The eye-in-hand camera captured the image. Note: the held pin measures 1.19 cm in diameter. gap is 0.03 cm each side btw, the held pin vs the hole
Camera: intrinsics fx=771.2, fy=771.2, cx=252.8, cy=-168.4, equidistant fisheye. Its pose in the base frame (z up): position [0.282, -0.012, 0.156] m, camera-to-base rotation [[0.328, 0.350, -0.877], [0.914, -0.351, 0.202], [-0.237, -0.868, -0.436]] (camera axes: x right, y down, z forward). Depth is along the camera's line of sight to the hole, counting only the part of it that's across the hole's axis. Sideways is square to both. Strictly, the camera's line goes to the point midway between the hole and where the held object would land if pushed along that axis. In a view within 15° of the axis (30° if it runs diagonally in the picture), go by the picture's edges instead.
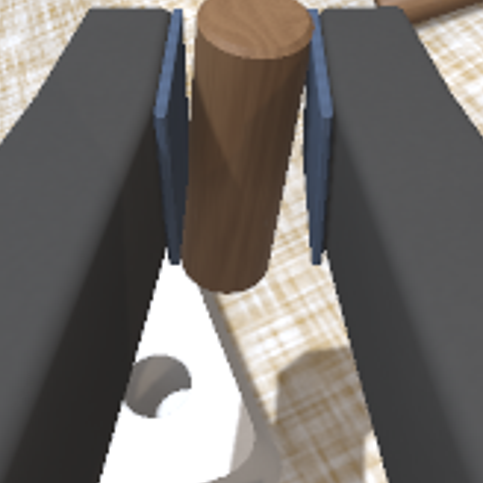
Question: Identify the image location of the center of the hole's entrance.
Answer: (155, 385)

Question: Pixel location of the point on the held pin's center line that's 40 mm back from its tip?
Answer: (253, 37)

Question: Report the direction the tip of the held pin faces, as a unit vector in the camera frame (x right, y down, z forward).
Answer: [-0.10, 0.91, 0.39]

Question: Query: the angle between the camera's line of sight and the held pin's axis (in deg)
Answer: 35 deg

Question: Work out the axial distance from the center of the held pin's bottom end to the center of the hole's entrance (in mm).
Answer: 33.7 mm

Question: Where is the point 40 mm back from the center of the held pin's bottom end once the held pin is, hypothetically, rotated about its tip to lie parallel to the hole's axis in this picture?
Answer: (121, 56)

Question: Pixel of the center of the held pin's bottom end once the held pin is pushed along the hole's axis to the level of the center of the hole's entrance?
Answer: (278, 356)

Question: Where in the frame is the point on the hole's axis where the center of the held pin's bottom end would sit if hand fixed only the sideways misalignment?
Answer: (75, 294)

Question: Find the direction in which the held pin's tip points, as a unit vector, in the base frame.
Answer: [-0.06, -0.33, -0.94]

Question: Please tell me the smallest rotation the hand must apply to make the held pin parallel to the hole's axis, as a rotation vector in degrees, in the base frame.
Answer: [19, -3, 0]

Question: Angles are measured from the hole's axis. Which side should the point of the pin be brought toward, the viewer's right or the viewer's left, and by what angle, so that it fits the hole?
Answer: The viewer's right, 18°

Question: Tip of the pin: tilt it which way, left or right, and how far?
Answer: 18° to the right

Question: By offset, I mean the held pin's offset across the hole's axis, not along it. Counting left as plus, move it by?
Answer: 19.9 mm

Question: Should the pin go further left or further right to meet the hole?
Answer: left

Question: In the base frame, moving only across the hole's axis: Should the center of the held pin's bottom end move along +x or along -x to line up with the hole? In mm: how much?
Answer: -x, 3.5 mm

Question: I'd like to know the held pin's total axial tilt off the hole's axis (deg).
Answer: 20 deg
